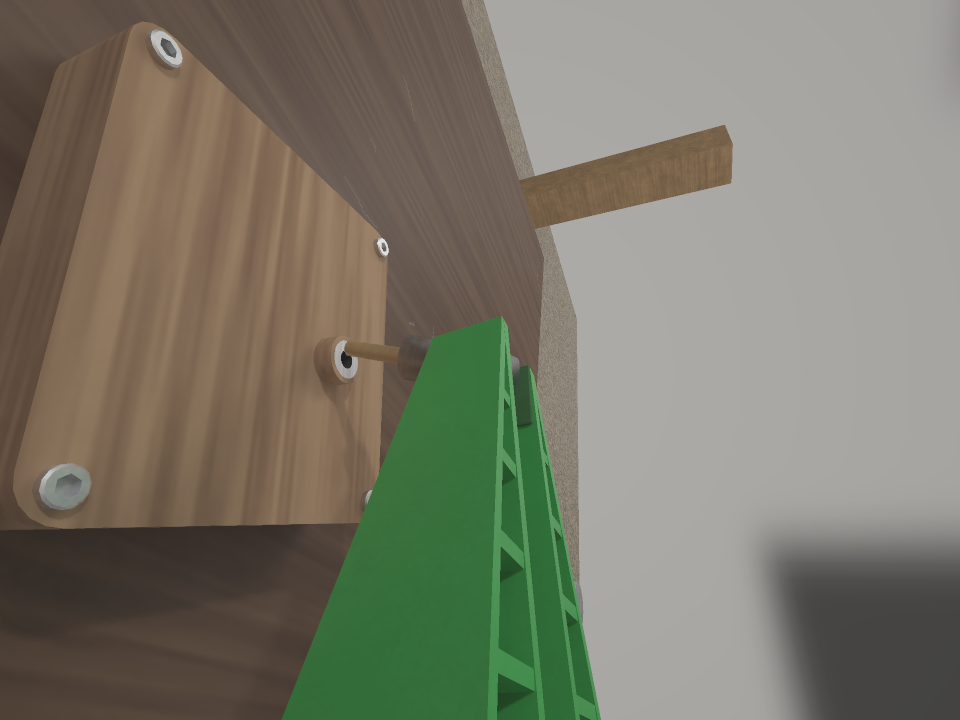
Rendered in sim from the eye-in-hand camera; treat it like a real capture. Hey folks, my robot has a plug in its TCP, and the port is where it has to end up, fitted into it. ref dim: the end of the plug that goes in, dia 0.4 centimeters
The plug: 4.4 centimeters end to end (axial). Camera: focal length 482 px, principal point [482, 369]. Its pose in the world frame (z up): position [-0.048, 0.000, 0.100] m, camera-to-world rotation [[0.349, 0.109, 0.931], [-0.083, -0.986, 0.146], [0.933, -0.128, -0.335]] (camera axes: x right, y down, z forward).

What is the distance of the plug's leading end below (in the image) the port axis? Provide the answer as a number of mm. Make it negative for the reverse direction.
-2.9
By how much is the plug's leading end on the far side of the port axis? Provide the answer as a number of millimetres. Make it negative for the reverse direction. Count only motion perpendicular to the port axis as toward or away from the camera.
-2.4
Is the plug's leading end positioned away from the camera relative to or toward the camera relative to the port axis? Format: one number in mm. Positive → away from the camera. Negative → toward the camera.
-2.4
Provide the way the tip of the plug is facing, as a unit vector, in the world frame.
[0.00, 0.27, -0.96]
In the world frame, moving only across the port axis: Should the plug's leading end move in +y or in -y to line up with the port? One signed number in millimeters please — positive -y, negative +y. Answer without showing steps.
2.2
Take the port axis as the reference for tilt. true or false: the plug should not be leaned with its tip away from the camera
true
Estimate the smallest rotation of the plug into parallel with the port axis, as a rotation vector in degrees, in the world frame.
[-16, 0, 0]
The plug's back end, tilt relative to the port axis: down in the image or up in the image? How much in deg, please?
down, 15°
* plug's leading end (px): [347, 347]
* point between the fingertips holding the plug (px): [485, 357]
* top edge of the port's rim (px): [344, 350]
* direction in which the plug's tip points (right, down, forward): [-0.92, -0.14, 0.37]
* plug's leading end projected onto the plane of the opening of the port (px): [338, 349]
